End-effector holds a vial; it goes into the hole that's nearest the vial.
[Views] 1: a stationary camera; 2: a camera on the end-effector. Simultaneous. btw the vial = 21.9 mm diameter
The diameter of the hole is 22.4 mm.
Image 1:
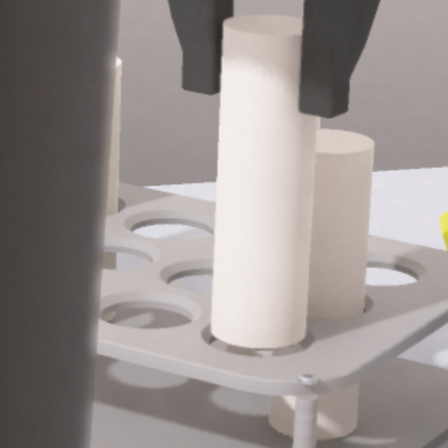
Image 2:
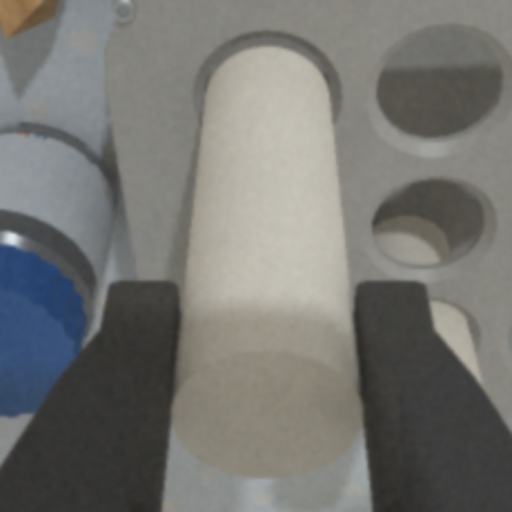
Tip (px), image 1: (258, 335)
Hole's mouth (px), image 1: (257, 336)
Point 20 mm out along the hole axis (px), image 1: (261, 254)
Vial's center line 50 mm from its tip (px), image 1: (268, 125)
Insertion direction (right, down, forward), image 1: [-0.05, 0.95, 0.31]
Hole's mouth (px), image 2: (267, 100)
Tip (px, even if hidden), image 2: (267, 101)
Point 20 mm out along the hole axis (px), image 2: (267, 162)
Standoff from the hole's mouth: 0.2 mm
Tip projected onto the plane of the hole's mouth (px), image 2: (267, 100)
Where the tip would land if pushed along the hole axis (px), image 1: (258, 336)

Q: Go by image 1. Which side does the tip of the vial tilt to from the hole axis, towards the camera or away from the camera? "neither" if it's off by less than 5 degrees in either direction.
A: neither

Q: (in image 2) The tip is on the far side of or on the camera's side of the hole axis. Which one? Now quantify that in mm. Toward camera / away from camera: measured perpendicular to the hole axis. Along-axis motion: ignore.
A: Far side, 0.1 mm
